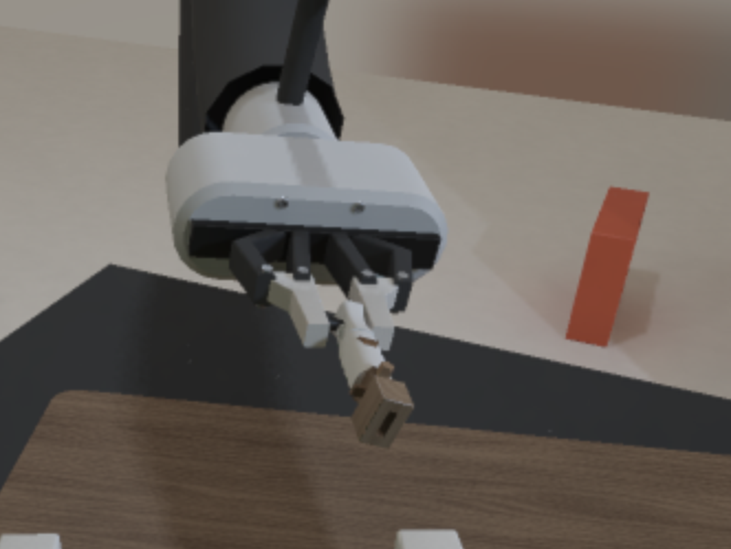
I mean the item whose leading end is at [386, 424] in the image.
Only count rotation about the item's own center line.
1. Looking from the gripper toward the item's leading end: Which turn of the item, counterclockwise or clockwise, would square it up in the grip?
clockwise

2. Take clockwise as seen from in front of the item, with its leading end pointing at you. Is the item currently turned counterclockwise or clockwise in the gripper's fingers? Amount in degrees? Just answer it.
14° clockwise
